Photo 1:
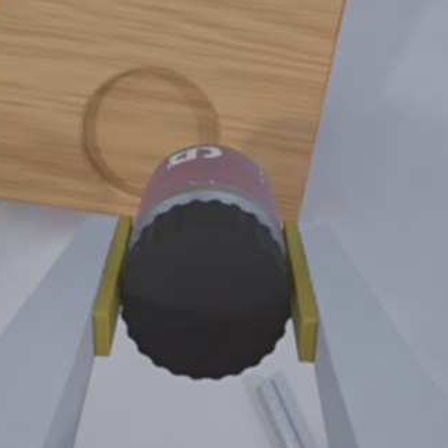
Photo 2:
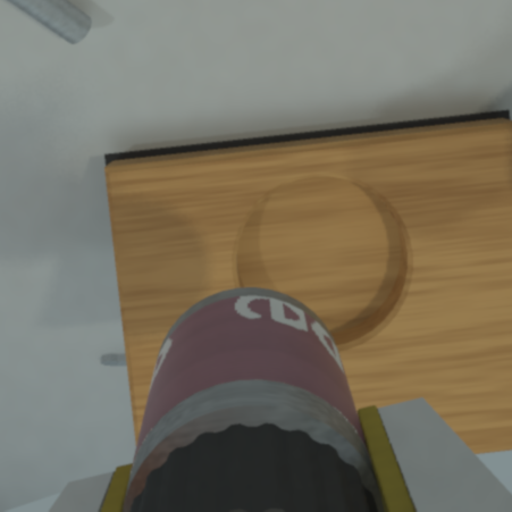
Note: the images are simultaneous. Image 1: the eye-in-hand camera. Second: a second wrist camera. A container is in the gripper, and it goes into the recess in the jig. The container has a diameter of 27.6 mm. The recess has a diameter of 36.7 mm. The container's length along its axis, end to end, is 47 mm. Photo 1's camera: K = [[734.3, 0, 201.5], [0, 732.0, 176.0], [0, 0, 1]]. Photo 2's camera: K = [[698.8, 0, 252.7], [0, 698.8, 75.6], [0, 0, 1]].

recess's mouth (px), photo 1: (149, 137)
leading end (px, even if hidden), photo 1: (208, 204)
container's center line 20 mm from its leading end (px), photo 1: (207, 239)
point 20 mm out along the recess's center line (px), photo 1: (142, 163)
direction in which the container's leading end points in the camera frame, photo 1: [0.02, -0.30, 0.96]
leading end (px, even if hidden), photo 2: (248, 370)
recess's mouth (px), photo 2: (322, 263)
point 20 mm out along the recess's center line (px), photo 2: (334, 294)
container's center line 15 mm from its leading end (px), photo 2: (250, 430)
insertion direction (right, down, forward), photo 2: [-0.01, -0.02, 1.00]
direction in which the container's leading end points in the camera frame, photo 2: [-0.02, -0.09, 1.00]
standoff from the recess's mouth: 43.3 mm
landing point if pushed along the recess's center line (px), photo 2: (248, 280)
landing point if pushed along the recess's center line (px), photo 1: (210, 138)

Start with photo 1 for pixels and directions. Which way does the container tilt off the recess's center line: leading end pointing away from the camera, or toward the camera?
away

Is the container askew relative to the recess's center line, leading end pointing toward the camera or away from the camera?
away

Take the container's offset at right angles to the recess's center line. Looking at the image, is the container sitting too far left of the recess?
No
